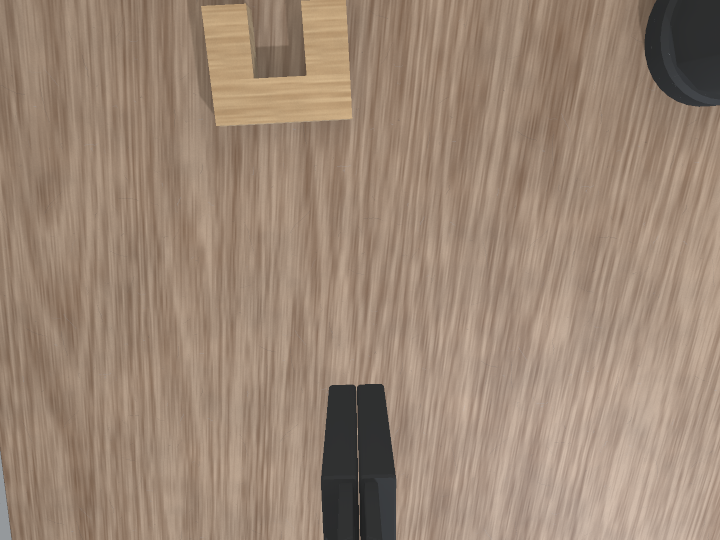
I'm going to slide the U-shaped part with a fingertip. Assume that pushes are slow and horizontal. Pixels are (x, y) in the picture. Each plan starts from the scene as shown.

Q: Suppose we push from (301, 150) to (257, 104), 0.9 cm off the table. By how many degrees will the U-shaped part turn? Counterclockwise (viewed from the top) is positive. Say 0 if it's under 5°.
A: -19

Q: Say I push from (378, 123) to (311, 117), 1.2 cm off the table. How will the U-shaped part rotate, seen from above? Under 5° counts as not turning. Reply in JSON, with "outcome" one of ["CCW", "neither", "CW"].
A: {"outcome": "CW"}

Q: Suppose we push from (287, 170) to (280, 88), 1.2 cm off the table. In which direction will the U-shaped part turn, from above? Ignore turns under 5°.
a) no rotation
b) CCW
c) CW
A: a
